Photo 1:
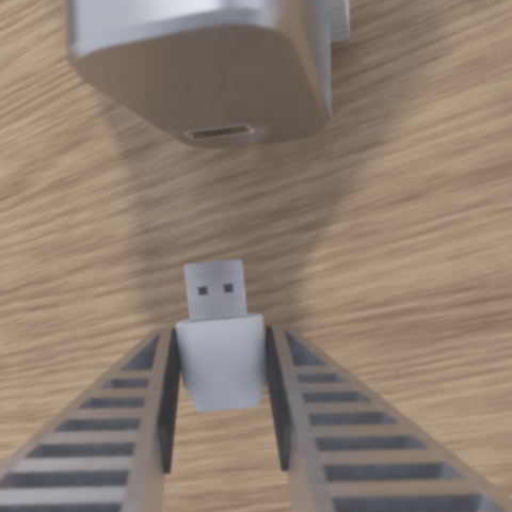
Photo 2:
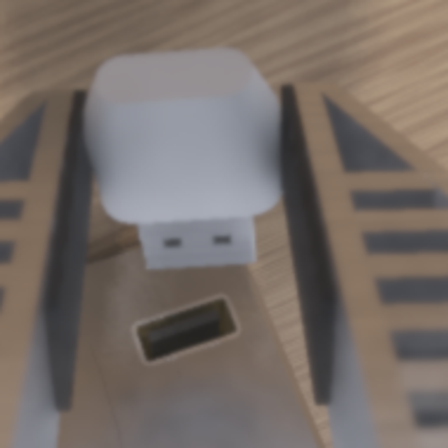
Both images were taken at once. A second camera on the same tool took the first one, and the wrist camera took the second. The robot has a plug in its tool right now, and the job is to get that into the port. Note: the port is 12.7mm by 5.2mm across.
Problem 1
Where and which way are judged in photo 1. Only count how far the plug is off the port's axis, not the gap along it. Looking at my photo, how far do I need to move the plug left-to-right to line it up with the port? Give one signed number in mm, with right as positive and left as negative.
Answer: +2.0 mm
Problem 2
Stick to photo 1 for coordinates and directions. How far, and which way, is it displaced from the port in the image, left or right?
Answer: 2.0 mm left
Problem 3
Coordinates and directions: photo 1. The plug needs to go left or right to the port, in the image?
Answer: Right
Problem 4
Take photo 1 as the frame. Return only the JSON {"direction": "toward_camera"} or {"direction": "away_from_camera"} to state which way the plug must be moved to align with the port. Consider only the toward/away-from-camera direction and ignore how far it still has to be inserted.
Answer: {"direction": "away_from_camera"}
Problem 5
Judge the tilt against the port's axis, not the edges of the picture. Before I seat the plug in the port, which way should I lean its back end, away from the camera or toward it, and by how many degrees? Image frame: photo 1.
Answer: Toward the camera, by 3 degrees.
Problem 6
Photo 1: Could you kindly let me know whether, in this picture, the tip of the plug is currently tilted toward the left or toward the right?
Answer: The tip is tilted toward the left.
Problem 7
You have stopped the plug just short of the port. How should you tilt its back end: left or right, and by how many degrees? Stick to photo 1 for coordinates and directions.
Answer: Left, 4°
